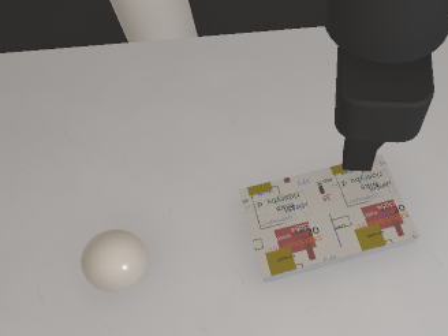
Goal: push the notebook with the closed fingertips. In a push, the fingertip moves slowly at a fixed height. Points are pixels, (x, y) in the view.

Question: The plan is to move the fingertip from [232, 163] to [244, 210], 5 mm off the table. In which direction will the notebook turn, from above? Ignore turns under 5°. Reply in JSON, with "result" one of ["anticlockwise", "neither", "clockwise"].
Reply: {"result": "anticlockwise"}
